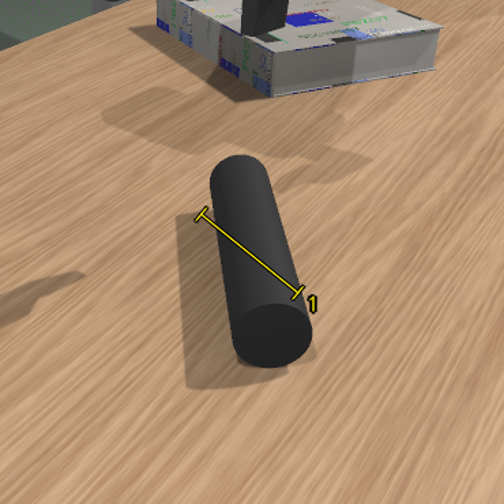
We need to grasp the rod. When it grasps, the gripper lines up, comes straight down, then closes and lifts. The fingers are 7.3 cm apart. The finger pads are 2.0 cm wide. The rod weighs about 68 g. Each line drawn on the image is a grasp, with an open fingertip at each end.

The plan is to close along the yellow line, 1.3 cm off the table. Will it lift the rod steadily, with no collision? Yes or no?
No
